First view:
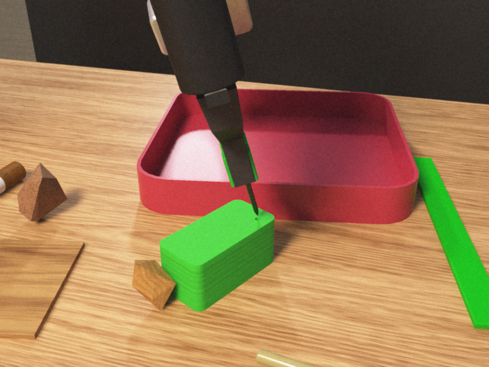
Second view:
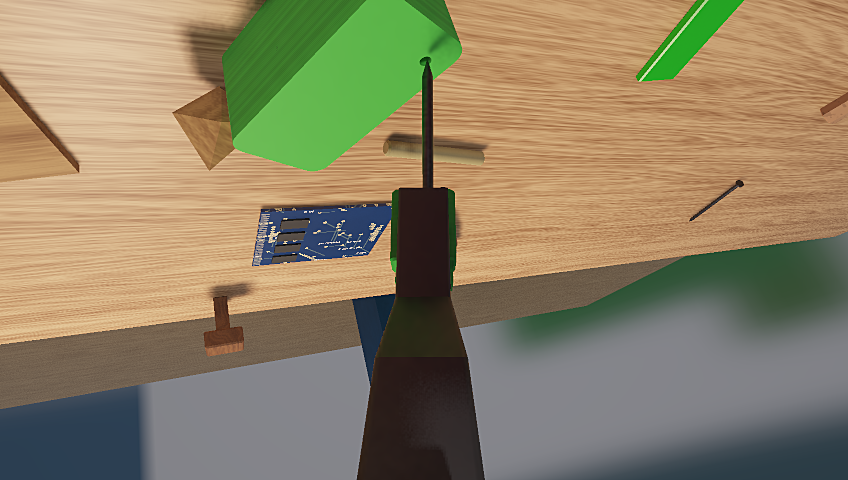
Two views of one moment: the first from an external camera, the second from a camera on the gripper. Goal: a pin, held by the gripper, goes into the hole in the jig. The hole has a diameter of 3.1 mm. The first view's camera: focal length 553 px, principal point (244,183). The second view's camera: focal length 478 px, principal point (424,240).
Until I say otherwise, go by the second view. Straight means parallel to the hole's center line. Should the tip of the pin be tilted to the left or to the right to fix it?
The tip should be tilted to the left.

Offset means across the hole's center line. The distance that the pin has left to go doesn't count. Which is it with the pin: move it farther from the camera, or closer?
Move it farther from the camera, 1.5 mm.

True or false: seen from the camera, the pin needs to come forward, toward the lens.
False

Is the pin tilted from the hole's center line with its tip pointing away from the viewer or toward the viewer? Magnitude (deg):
toward, 13°

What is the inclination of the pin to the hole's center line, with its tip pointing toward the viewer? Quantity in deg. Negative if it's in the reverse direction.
13
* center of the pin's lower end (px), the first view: (257,215)
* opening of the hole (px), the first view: (257,218)
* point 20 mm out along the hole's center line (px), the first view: (258,187)
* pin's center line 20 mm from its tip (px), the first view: (250,191)
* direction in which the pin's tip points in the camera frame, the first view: [0.21, 0.67, 0.71]
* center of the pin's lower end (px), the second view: (427,60)
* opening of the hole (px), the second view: (425,61)
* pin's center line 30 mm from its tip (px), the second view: (427,181)
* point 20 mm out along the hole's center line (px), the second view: (447,126)
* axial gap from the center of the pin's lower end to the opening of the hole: 1.3 mm
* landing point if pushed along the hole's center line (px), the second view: (426,56)
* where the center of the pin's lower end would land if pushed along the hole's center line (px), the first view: (257,217)

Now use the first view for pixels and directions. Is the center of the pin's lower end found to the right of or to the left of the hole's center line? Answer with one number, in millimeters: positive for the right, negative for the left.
-0.1

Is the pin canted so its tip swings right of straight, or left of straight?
Right

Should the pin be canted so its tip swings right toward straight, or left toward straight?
Left
